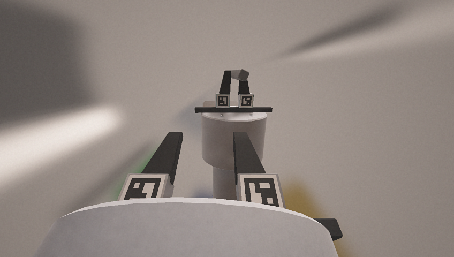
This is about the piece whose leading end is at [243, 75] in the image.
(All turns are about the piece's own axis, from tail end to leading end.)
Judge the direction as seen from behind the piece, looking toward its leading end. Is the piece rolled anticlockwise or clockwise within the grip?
Anticlockwise
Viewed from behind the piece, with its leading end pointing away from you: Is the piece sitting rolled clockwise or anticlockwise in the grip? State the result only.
Anticlockwise
